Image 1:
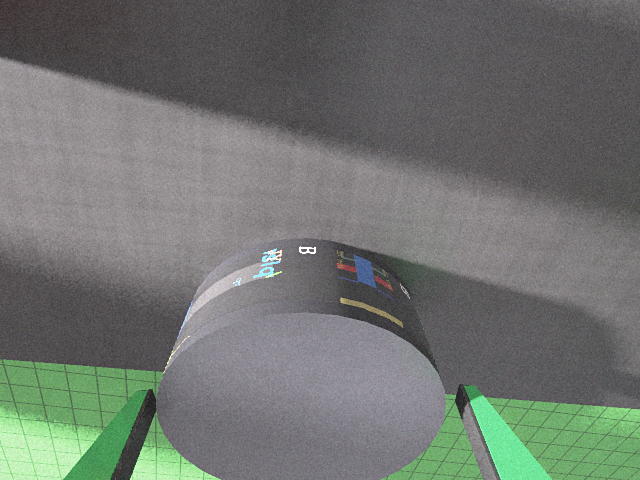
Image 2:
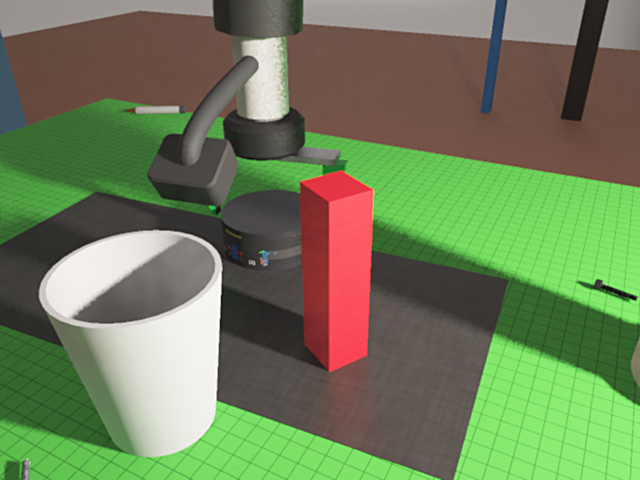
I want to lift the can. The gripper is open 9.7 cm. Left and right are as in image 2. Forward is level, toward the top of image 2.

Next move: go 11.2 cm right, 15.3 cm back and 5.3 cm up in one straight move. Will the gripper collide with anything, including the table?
Yes.
